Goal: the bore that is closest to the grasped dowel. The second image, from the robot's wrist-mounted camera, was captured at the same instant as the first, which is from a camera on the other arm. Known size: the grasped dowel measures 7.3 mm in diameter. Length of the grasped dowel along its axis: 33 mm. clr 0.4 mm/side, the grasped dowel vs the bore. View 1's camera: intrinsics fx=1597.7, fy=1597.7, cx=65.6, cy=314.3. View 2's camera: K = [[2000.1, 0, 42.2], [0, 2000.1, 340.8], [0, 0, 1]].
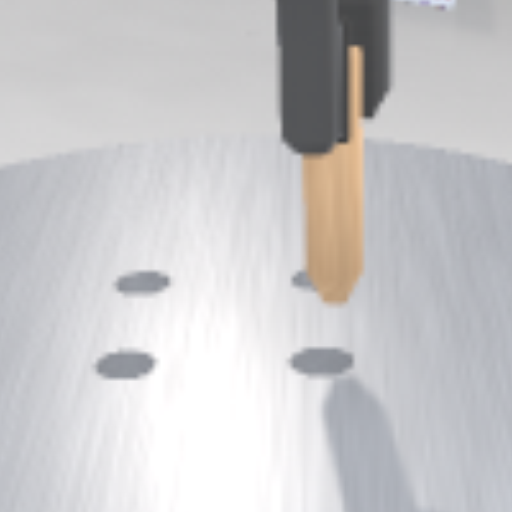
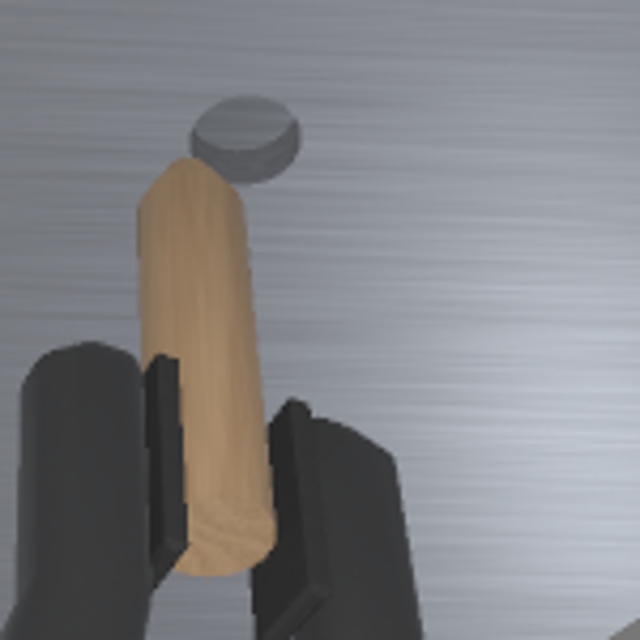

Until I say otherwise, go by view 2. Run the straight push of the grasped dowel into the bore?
Not yet. Move the grasped dowel 4.2 mm right and 2.6 mm away from the camera. Then guide it straight in.
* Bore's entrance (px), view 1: (321, 361)
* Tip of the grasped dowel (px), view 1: (335, 300)
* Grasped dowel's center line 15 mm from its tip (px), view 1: (332, 190)
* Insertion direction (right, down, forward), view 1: [0.09, 0.90, 0.43]
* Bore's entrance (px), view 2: (245, 141)
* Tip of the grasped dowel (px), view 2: (187, 174)
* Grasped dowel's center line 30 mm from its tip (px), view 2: (209, 500)
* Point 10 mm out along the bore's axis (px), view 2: (254, 232)
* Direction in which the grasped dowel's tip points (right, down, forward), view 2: [0.01, -0.69, 0.73]
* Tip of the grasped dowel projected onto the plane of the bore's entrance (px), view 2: (184, 118)
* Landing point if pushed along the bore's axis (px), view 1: (336, 344)
